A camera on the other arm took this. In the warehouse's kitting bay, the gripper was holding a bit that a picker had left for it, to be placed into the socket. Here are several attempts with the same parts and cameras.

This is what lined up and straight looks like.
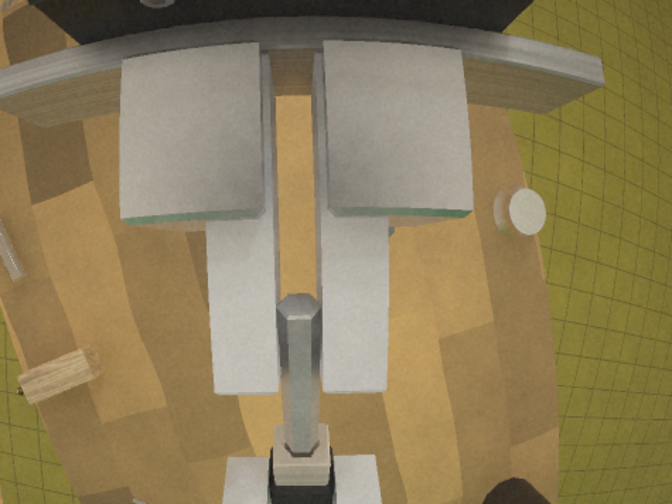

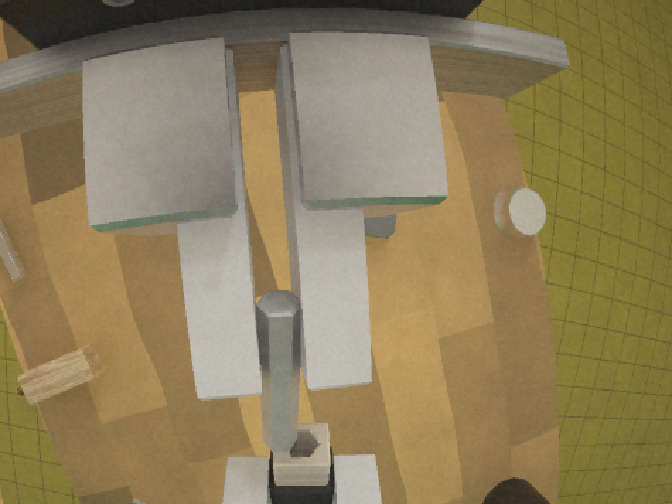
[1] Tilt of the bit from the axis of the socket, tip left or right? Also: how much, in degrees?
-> left, 2 degrees
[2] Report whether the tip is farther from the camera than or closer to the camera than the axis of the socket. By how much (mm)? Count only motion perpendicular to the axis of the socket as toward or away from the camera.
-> 0 mm
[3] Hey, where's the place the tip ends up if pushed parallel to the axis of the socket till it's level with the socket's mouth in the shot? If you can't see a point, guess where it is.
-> (280, 445)

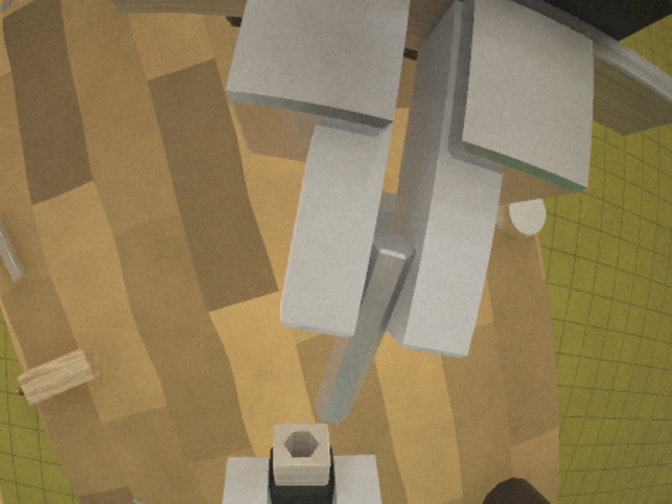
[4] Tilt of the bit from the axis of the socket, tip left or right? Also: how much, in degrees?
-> left, 11 degrees
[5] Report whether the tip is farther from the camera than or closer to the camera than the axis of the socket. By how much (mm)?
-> closer, 1 mm
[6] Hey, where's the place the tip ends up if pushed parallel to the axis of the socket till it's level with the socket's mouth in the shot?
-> (328, 447)

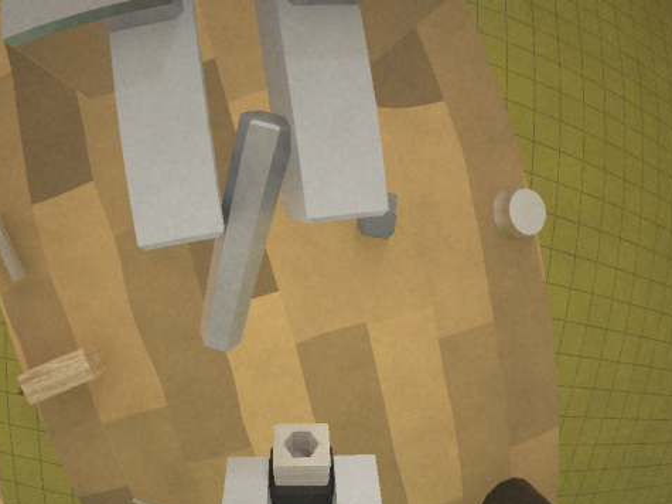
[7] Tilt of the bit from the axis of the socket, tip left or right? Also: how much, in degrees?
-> left, 16 degrees
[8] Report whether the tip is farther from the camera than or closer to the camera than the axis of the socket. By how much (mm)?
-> farther, 3 mm
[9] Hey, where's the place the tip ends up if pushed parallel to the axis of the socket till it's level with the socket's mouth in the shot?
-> (240, 439)

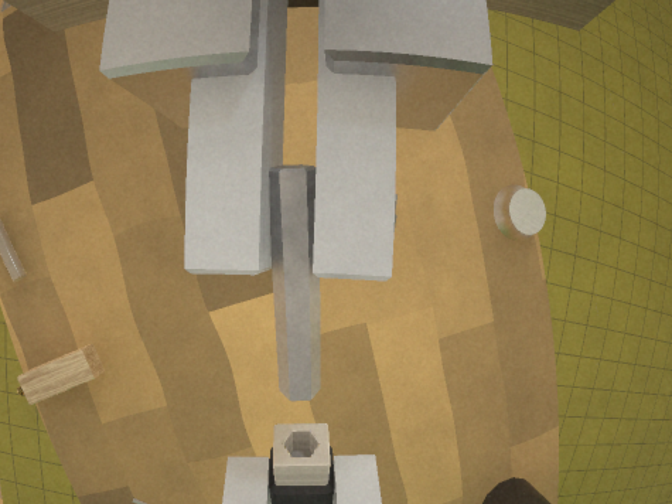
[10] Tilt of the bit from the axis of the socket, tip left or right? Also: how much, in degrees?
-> right, 1 degree
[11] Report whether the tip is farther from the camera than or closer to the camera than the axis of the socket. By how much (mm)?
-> closer, 3 mm
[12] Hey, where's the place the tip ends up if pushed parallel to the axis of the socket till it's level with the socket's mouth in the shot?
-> (300, 456)

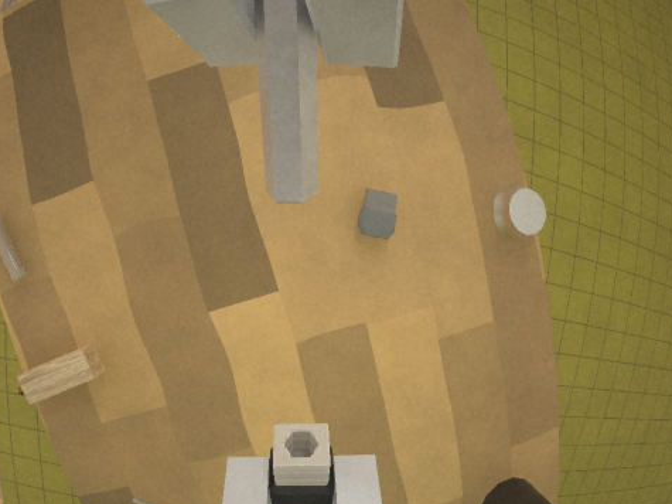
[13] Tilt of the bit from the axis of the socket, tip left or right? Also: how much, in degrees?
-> 0 degrees
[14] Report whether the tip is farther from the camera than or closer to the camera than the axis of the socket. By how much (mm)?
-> farther, 3 mm
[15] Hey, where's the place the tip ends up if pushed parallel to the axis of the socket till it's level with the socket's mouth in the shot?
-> (298, 430)

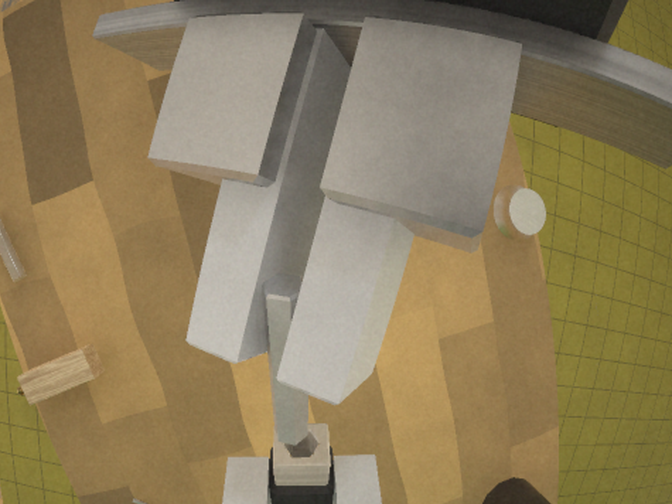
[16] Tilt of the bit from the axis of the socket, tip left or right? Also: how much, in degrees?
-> 0 degrees
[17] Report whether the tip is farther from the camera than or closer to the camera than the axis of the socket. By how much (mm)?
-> 0 mm
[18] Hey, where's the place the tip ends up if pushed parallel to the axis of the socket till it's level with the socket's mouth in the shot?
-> (291, 445)

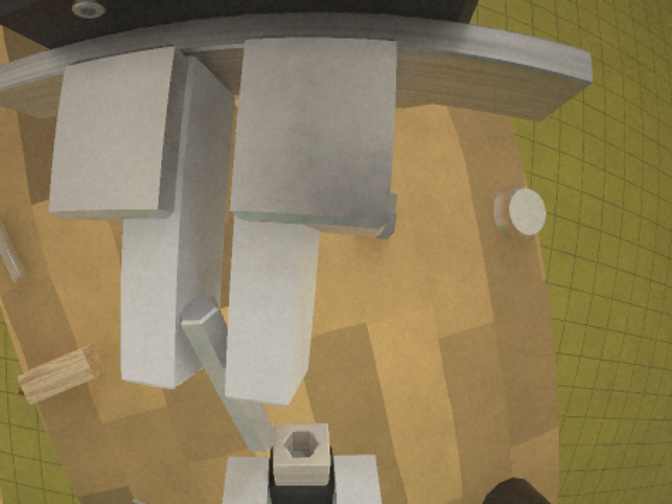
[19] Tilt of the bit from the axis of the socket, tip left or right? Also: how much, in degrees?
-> right, 11 degrees
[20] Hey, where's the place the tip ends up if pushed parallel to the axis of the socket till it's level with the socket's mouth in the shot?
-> (262, 445)
